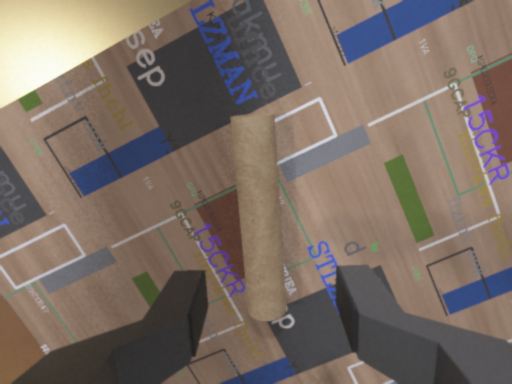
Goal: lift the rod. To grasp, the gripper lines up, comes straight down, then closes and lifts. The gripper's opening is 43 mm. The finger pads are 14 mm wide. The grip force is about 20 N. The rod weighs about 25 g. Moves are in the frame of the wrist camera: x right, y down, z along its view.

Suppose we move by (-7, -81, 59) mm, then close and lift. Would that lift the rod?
No

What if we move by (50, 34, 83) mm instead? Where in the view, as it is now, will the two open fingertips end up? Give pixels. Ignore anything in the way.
(314, 309) and (391, 307)

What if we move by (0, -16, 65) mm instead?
(224, 224) and (307, 221)

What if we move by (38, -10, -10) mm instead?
(324, 264) and (466, 259)

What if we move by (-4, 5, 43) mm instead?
(210, 274) and (305, 271)

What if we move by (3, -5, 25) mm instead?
(222, 259) and (328, 256)

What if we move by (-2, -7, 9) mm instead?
(206, 261) and (325, 257)
